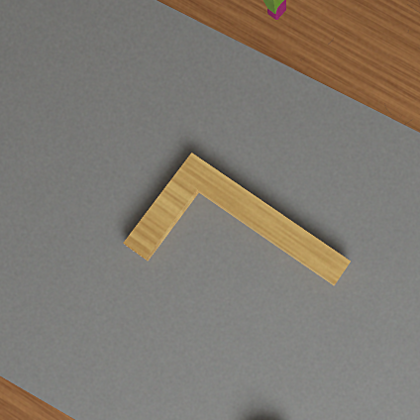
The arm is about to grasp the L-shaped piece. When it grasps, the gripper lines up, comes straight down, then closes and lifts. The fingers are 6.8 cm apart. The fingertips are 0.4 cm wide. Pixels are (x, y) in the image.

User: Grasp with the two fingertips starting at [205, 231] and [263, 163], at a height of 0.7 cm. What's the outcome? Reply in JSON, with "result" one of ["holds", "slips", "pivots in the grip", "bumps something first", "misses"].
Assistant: {"result": "holds"}
